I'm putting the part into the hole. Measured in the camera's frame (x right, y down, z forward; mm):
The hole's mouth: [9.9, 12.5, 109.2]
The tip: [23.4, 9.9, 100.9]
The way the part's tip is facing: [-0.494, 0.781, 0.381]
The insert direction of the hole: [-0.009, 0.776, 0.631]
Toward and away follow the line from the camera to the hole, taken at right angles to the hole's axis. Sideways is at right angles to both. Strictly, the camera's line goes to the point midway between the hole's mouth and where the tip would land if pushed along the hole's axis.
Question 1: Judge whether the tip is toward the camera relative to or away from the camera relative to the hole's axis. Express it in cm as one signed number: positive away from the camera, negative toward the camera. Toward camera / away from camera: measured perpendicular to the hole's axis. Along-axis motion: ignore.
-0.17
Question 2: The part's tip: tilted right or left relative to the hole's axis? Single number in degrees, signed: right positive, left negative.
-25
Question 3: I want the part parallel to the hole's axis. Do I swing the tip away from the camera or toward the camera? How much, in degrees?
Away, 20 degrees
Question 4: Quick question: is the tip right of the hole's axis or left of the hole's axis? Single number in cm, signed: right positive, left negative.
1.42
